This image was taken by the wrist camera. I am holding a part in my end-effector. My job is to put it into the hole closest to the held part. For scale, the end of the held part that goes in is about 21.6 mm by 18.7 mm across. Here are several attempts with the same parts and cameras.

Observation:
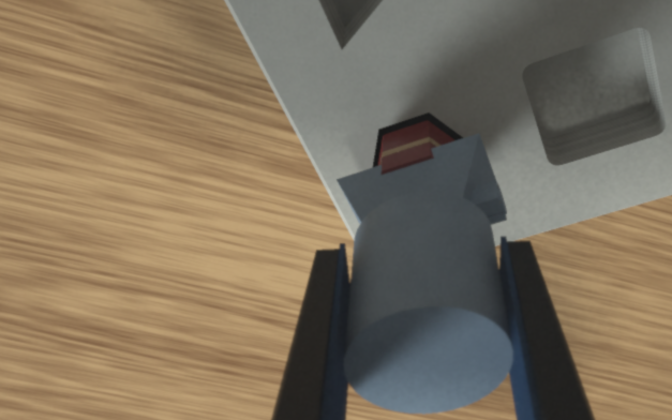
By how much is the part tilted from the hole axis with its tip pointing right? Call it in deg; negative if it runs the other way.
0.1

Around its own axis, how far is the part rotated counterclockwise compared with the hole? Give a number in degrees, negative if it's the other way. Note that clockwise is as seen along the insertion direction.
0.0
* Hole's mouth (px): [419, 157]
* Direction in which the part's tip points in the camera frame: [-0.01, -0.59, 0.81]

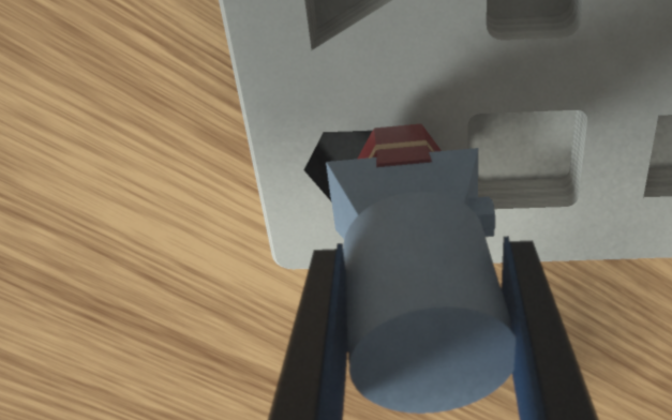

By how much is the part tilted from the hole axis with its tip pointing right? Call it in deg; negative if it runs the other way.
-6.0

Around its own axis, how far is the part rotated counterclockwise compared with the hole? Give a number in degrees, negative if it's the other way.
0.0
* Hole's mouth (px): [352, 168]
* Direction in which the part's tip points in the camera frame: [-0.10, -0.59, 0.80]

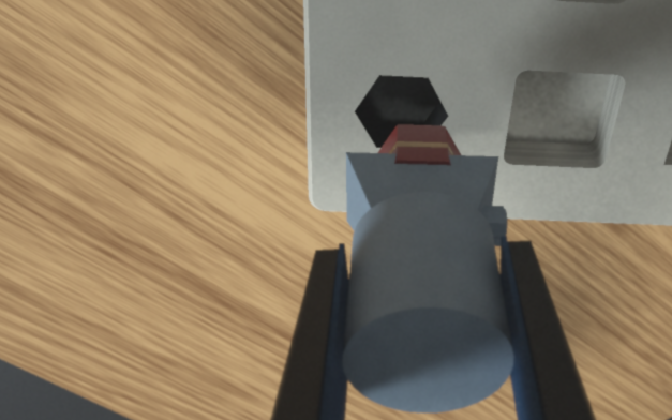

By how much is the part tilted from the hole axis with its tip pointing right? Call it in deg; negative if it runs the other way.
0.0

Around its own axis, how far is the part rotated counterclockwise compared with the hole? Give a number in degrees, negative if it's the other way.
1.2
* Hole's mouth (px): [401, 113]
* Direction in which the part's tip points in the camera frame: [-0.01, -0.59, 0.81]

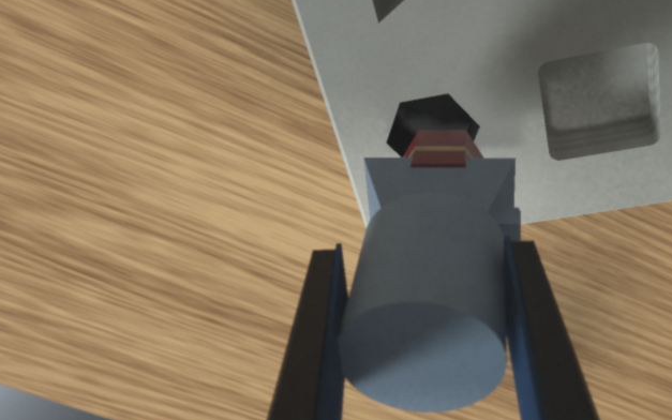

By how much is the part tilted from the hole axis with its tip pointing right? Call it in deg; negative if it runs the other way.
3.3

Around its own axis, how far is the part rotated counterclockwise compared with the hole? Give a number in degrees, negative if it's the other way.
-9.7
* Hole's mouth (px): [432, 134]
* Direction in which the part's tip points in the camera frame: [0.10, -0.56, 0.82]

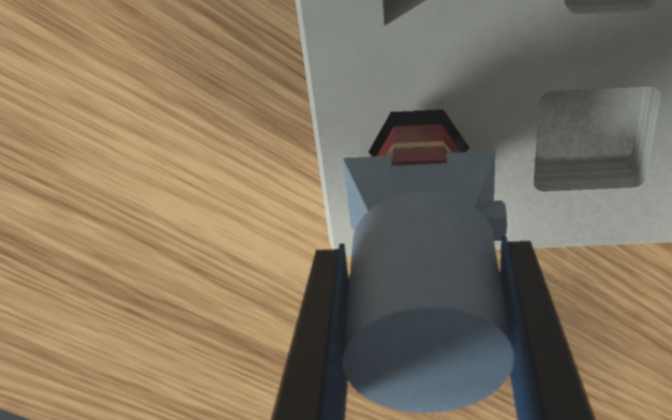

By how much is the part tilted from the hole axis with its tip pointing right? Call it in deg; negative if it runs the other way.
0.0

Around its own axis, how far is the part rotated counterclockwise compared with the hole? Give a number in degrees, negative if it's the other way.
0.0
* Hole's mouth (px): [418, 149]
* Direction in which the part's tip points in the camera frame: [-0.01, -0.59, 0.81]

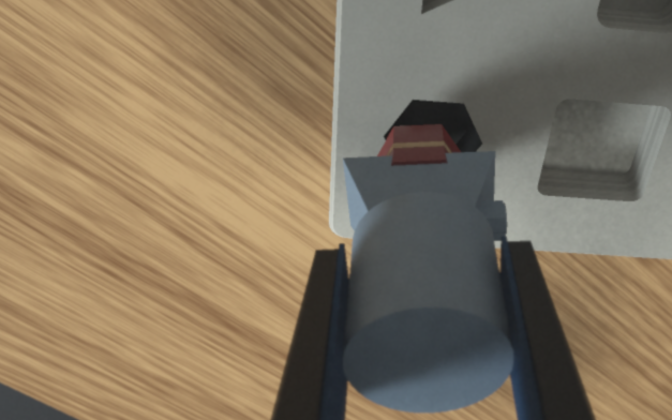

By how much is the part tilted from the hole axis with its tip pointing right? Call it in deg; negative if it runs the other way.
0.0

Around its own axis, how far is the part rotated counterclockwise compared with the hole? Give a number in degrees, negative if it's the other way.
8.0
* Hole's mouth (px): [433, 140]
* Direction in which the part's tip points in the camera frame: [-0.01, -0.59, 0.81]

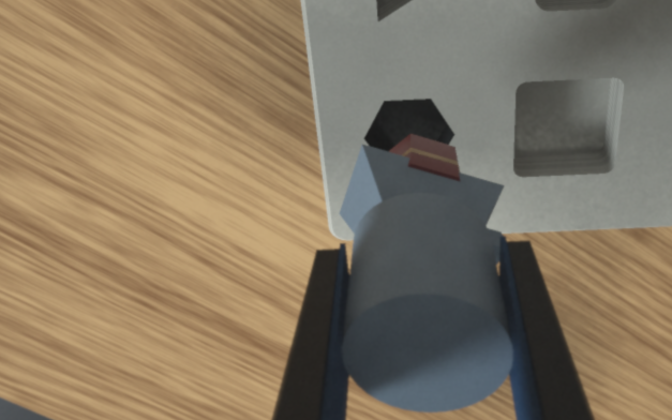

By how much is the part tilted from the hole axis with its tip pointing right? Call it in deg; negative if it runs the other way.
0.0

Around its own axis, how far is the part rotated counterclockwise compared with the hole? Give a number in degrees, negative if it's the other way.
-20.9
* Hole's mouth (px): [409, 136]
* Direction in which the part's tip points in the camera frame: [-0.01, -0.52, 0.86]

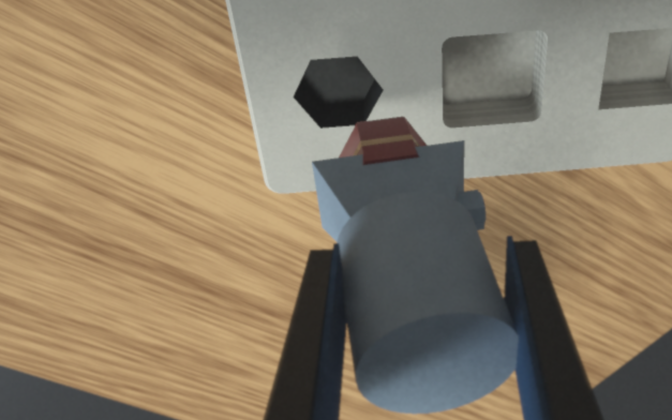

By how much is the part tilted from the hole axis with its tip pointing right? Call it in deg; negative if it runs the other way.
-5.6

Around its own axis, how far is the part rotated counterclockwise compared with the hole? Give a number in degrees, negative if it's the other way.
0.0
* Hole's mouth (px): [338, 93]
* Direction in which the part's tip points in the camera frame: [-0.18, -0.62, 0.76]
